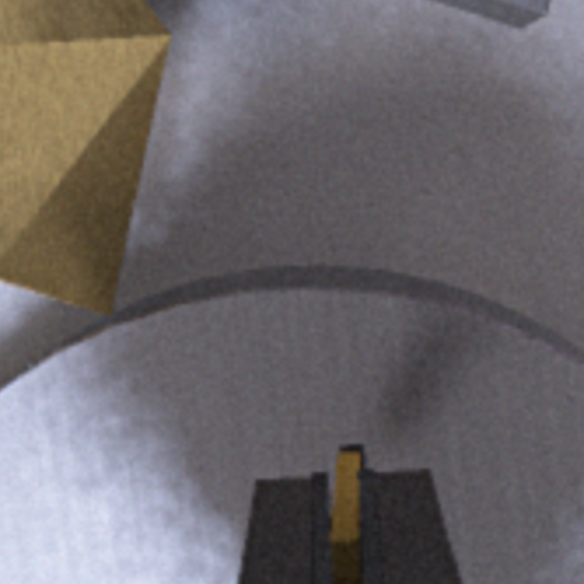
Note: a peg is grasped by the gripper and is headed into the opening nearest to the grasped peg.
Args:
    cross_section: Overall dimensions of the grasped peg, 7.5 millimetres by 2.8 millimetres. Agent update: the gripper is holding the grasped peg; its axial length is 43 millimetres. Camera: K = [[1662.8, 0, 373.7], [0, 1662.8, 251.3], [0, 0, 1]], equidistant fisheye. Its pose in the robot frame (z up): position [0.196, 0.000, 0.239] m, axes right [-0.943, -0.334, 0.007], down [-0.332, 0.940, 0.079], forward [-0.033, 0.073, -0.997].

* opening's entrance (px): (354, 473)
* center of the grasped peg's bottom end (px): (350, 482)
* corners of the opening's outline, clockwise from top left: (339, 445), (363, 443), (370, 501), (346, 504)
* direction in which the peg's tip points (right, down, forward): [-0.01, -0.08, 1.00]

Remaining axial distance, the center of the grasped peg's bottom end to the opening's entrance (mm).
Can't tell exactly when looking along the axis: roughly 0 to 15 mm. A side view would help.
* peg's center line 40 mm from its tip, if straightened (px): (347, 568)
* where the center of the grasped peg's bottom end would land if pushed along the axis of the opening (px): (350, 470)

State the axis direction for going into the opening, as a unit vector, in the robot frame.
[0.00, 0.00, -1.00]

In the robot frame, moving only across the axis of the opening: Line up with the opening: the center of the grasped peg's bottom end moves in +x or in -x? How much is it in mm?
-x, 1 mm

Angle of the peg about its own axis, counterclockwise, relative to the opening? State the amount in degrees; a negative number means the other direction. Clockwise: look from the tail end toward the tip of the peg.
-3

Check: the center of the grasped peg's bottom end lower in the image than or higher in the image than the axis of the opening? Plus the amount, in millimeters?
0 mm
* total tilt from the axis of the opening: 0°
